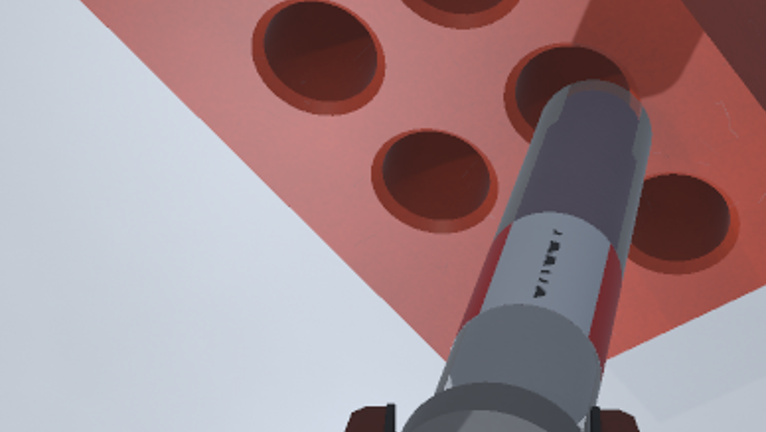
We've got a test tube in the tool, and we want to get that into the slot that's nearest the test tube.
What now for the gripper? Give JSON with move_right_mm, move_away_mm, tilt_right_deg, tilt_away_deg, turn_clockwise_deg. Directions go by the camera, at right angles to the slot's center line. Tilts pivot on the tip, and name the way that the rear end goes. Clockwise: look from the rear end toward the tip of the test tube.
{"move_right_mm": -4.4, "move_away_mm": 2.0, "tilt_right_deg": 3, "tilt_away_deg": 13, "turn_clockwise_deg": 0}
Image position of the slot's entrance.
[571, 102]
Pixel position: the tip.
[595, 132]
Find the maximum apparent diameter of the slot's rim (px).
116 px
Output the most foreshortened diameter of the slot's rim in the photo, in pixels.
98 px
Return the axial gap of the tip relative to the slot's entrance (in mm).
10 mm
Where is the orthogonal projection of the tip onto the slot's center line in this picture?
[564, 138]
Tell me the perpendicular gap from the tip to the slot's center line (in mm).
5 mm
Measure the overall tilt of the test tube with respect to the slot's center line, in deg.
13 degrees
